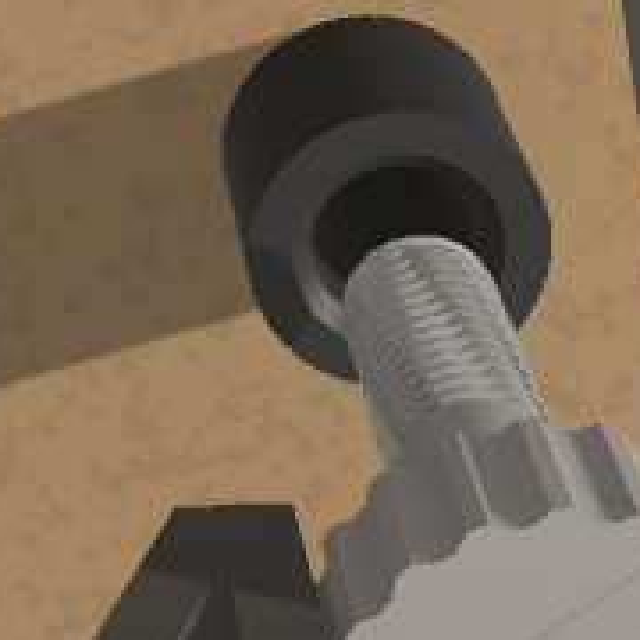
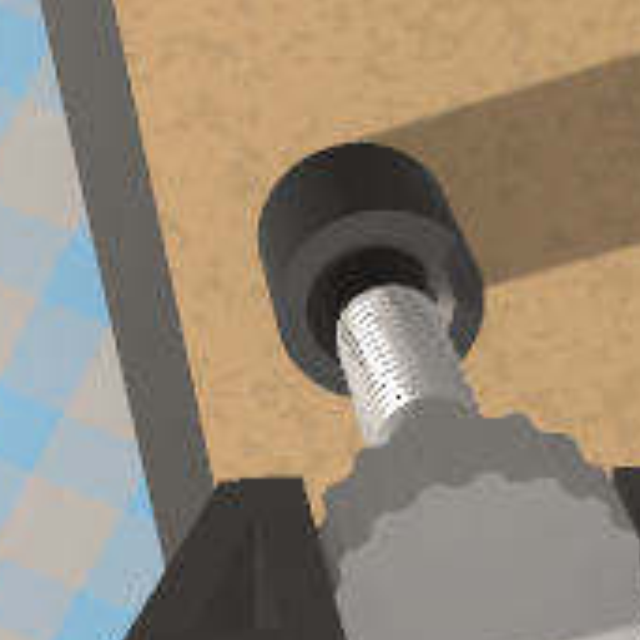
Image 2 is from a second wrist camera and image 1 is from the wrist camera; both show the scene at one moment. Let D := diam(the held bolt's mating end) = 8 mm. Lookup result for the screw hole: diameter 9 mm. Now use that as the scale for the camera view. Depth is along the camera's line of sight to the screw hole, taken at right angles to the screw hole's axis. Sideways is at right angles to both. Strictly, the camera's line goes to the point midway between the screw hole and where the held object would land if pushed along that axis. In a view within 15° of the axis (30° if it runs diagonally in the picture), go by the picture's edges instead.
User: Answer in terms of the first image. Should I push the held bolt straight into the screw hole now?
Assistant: Yes. It's lined up and straight, so slide it straight in.
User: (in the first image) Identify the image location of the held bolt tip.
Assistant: x=417, y=302
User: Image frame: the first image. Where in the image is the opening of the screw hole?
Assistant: x=399, y=251
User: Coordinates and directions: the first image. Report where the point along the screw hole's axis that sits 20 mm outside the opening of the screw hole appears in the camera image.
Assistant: x=464, y=437
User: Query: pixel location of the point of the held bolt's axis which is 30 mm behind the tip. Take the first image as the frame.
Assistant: x=530, y=622
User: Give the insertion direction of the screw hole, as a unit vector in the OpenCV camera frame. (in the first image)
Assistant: [0.00, -0.34, 0.94]
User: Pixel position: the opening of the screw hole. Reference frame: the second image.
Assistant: x=380, y=307
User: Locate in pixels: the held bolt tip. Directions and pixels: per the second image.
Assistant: x=388, y=331
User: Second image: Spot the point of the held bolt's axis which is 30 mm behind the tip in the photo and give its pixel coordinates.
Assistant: x=466, y=552
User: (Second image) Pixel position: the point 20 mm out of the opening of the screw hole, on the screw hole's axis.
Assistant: x=425, y=436
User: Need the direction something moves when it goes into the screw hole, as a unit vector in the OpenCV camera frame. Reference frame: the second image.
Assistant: [0.00, -0.34, 0.94]
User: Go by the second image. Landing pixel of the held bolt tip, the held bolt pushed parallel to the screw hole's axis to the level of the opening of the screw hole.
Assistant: x=378, y=301
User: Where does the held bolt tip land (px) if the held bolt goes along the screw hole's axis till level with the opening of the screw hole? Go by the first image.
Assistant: x=402, y=259
